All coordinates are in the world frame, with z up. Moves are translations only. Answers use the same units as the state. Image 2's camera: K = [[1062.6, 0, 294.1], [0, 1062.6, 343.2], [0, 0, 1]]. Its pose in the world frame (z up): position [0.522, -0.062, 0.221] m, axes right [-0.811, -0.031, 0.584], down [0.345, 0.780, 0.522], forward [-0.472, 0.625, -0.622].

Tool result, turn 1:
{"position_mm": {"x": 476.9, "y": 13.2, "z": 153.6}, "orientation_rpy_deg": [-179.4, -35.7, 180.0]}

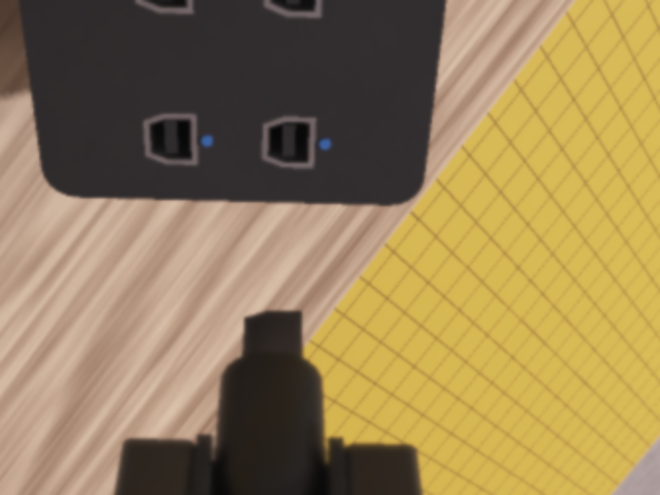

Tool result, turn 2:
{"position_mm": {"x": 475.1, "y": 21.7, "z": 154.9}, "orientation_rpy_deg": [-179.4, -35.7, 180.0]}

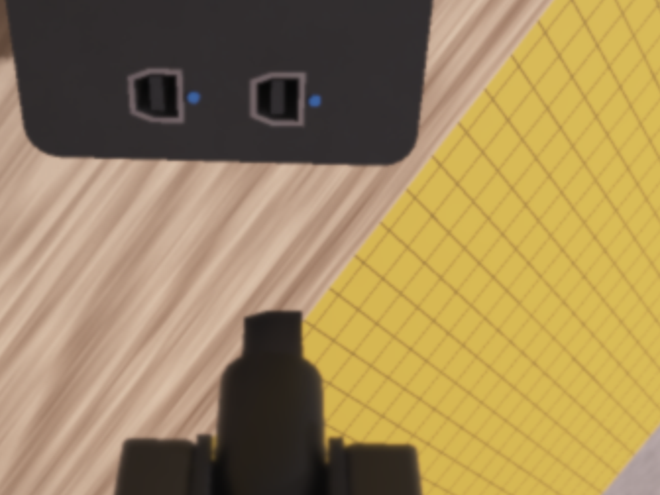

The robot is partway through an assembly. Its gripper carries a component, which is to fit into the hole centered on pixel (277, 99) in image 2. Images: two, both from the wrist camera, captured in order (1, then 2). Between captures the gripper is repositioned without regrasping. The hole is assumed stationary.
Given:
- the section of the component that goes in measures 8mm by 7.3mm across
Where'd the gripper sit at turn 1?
{"x": 476.9, "y": 13.2, "z": 153.6}
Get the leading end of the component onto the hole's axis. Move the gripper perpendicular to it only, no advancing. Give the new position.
{"x": 475.2, "y": 21.7, "z": 154.8}
